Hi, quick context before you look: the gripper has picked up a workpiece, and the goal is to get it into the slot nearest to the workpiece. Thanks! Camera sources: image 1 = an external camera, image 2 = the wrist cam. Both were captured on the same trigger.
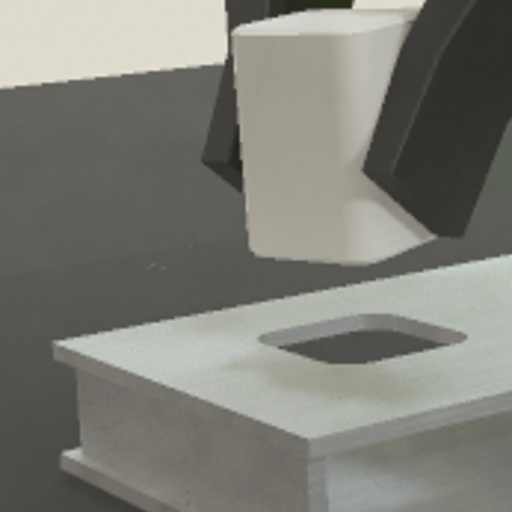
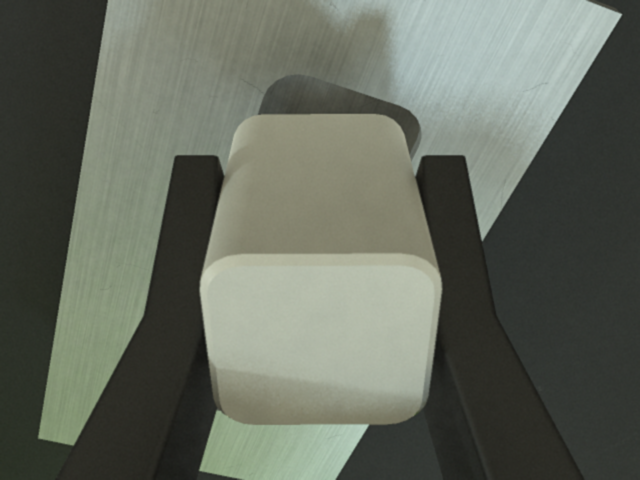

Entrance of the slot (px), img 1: (361, 337)
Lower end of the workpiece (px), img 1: (347, 244)
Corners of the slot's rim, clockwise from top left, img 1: (242, 337), (377, 310), (484, 338), (343, 368)
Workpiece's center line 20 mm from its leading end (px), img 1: (338, 110)
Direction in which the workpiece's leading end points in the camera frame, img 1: [0.09, 0.97, 0.25]
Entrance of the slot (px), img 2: (327, 161)
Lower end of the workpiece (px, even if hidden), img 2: (319, 188)
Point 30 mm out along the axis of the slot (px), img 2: (329, 279)
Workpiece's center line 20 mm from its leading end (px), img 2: (320, 272)
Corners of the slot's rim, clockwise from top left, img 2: (273, 64), (433, 116), (371, 242), (229, 202)
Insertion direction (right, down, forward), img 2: [0.00, -0.60, 0.80]
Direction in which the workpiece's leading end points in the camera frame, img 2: [-0.01, -0.56, 0.83]
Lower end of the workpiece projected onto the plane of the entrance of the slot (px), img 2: (319, 136)
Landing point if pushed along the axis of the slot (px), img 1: (351, 345)
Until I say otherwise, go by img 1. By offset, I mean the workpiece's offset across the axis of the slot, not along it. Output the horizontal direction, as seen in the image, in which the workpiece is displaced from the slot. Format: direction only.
left
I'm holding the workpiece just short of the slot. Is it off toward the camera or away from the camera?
It's off toward the camera.
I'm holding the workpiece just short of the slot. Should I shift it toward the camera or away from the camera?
I should shift it away from the camera.
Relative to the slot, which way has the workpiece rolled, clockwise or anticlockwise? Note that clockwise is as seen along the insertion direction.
Anticlockwise
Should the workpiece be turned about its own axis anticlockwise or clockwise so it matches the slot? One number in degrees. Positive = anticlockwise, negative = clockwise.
-19
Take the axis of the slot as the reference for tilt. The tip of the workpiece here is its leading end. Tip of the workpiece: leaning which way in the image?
Right
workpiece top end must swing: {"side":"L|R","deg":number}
{"side":"R","deg":2}
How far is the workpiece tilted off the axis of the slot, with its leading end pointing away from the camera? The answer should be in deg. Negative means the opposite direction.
2
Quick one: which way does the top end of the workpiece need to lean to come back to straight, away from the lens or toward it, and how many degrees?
Away from the lens, 2°
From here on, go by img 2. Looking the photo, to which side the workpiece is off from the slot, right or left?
Left
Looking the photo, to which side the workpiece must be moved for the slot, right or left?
Right
